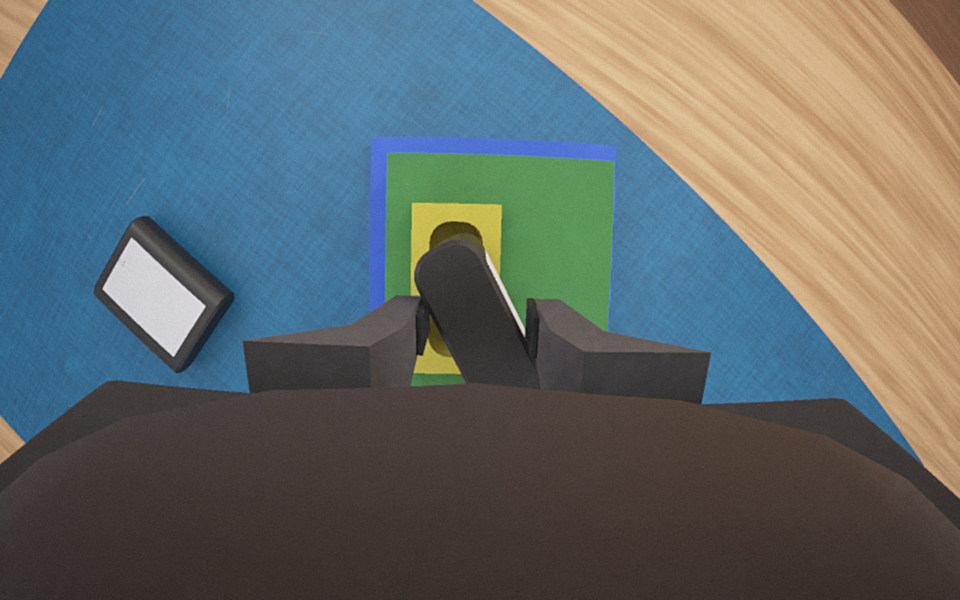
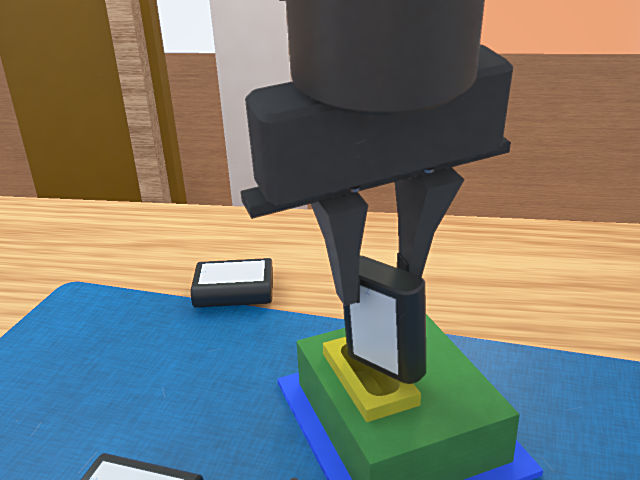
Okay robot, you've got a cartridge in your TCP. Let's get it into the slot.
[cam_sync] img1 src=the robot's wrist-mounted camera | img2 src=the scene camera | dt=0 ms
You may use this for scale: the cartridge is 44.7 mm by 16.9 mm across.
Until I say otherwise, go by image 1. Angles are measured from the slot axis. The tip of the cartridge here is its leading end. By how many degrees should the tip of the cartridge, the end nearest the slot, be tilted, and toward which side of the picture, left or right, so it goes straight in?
3° to the left
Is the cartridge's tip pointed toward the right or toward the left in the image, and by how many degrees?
Toward the right, 3°
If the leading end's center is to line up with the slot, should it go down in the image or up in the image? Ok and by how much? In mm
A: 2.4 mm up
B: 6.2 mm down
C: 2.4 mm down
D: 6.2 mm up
A
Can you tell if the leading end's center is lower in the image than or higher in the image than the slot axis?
lower
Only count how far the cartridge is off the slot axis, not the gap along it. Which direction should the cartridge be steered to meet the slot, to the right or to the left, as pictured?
It should be steered to the left.
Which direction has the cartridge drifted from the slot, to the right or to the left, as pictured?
It has drifted to the right.
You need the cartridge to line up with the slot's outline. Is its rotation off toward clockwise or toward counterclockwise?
It's off toward counterclockwise.
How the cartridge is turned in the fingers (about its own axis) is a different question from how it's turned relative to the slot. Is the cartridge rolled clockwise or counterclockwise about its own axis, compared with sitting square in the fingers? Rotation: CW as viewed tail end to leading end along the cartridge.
counterclockwise
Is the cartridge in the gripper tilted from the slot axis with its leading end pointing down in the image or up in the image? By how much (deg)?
0 deg
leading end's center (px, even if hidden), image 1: (480, 298)
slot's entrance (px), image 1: (455, 290)
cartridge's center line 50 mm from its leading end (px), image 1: (481, 329)
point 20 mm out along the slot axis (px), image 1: (455, 299)
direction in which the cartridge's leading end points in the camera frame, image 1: [0.00, -0.15, 0.99]
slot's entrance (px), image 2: (369, 366)
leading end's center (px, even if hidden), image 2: (385, 362)
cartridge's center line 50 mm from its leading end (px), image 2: (381, 282)
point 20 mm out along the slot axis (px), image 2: (368, 335)
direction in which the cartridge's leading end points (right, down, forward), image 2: [0.09, 0.86, 0.51]
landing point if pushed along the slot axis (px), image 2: (385, 365)
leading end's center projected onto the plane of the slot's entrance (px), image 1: (480, 297)
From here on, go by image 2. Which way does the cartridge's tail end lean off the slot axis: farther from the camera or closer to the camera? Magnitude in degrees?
closer, 2 deg
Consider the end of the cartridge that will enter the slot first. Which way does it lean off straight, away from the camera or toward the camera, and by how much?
Away from the camera, 2°
